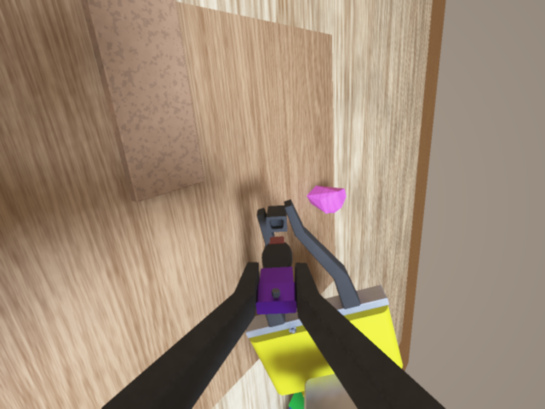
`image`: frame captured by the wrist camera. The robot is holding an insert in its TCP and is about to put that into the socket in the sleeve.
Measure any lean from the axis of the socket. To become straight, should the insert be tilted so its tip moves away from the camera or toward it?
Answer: It should be tilted so its tip moves away from the camera.

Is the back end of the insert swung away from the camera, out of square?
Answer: Yes

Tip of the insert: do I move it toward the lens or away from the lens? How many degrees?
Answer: Away from the lens, 5°

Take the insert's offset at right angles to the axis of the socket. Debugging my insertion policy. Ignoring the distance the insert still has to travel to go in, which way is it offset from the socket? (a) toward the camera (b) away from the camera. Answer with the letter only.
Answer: a
